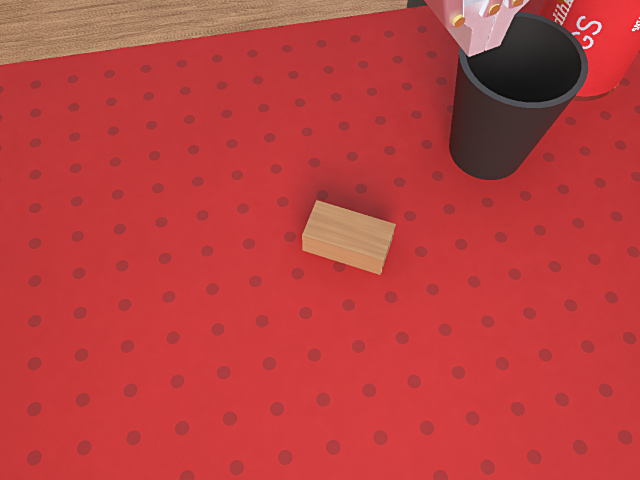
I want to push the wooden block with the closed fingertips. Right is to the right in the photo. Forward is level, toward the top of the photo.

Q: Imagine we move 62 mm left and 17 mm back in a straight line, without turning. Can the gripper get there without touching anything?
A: Yes.
